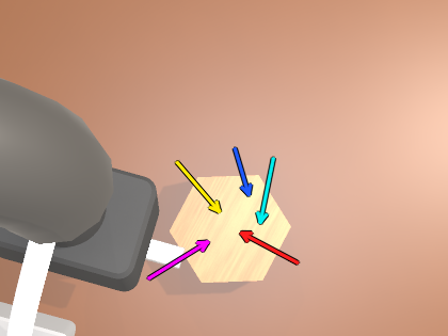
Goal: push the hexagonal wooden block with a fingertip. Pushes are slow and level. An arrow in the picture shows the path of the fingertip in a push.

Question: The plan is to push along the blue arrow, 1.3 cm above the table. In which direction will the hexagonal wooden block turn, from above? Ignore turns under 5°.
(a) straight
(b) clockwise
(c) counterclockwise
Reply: b
